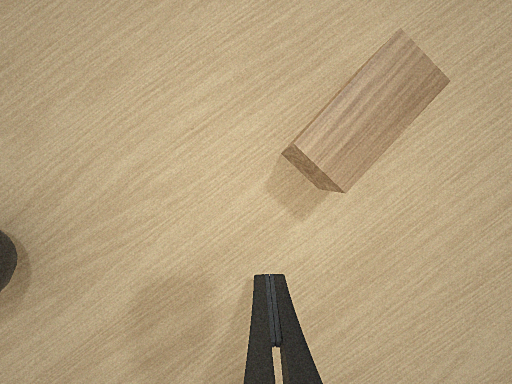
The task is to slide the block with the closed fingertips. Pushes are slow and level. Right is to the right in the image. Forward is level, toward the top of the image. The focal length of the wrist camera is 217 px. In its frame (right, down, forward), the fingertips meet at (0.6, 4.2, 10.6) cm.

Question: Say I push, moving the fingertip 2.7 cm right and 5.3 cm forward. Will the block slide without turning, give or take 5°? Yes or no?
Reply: Yes
